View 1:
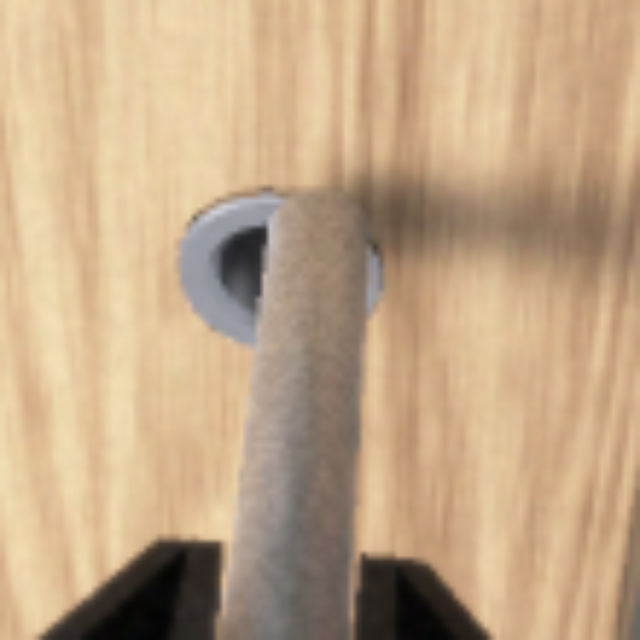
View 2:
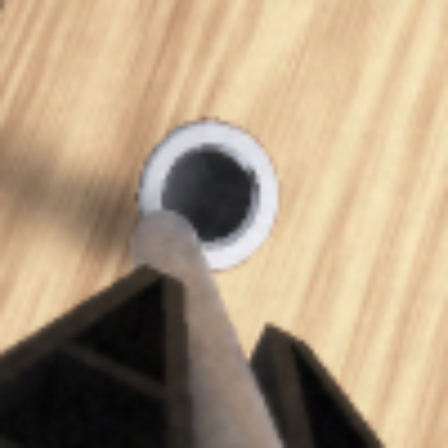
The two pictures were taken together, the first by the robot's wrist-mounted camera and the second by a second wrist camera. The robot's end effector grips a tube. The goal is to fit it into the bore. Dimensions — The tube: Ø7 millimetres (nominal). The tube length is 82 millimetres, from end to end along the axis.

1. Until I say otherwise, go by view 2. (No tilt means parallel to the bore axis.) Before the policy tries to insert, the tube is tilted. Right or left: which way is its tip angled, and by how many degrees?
Right, 6.1 degrees

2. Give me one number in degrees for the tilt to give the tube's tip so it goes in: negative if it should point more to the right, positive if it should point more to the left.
+6.1°

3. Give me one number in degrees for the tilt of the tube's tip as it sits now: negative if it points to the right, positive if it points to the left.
-6.1°

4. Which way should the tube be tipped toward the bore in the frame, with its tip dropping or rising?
dropping

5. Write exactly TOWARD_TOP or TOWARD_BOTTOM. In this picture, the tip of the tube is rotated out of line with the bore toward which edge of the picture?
TOWARD_TOP

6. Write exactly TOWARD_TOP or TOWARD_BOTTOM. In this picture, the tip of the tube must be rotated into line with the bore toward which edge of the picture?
TOWARD_BOTTOM

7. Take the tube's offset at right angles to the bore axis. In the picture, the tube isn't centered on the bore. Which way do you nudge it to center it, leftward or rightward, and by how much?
Rightward, 5.1 mm

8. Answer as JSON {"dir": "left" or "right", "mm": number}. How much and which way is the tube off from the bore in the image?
{"dir": "left", "mm": 5.1}

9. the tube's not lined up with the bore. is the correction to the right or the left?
to the right

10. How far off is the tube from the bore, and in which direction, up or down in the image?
4.6 mm down

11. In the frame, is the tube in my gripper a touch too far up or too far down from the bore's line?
down
